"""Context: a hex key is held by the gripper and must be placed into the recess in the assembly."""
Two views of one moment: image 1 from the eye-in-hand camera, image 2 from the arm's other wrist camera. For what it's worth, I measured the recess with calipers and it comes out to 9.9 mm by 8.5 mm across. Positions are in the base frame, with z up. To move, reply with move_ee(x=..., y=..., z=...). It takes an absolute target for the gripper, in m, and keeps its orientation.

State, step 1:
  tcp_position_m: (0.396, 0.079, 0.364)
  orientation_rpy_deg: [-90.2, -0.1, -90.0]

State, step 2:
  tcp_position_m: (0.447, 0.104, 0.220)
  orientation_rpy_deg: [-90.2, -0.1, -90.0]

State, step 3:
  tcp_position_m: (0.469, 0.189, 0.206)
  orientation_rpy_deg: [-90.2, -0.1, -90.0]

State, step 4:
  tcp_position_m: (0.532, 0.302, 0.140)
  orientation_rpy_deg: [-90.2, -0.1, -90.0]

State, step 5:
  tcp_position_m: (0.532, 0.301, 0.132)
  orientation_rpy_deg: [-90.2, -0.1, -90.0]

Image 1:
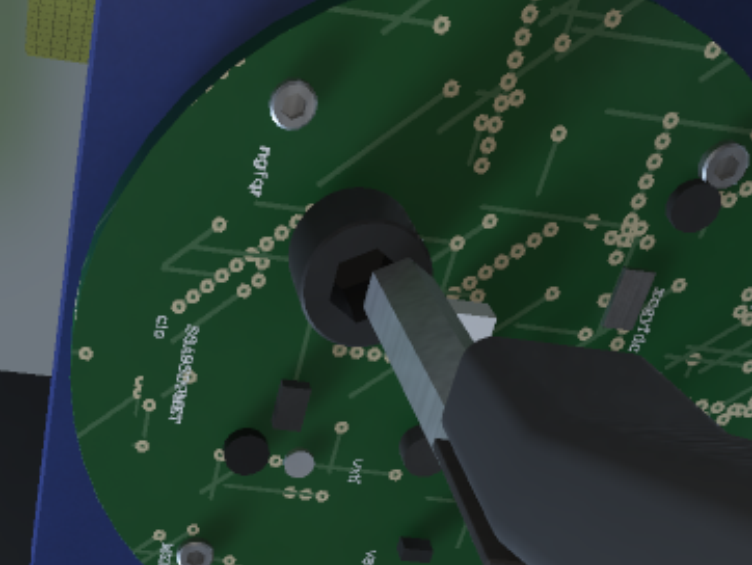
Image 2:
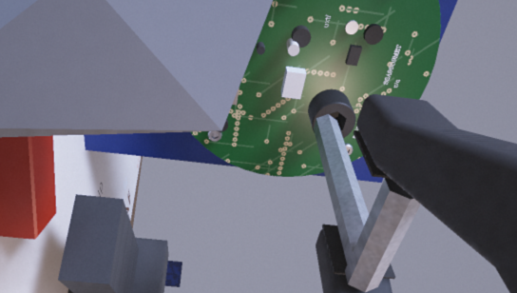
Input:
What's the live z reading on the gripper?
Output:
0.132 m
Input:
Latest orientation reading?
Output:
[-90.2, -0.1, -90.0]
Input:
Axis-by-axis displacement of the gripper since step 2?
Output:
(0.085, 0.197, -0.088)
